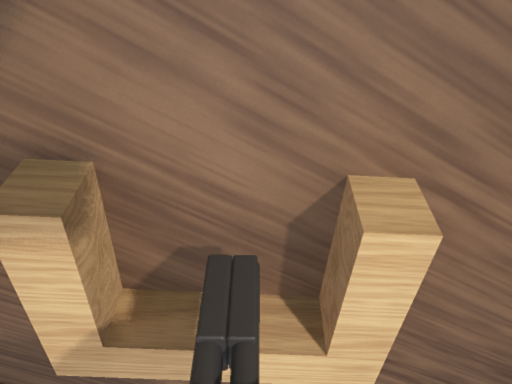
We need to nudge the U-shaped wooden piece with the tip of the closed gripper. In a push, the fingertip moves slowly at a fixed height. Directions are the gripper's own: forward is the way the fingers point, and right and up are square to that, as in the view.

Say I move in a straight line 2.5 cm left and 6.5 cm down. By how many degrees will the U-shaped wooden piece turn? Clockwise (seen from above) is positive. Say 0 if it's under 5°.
0

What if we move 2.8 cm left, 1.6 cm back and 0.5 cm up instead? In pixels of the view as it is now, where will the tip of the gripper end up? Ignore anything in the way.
(143, 299)

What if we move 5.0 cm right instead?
(371, 272)

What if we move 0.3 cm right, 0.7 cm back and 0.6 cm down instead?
(240, 298)

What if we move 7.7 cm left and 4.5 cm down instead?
(59, 340)
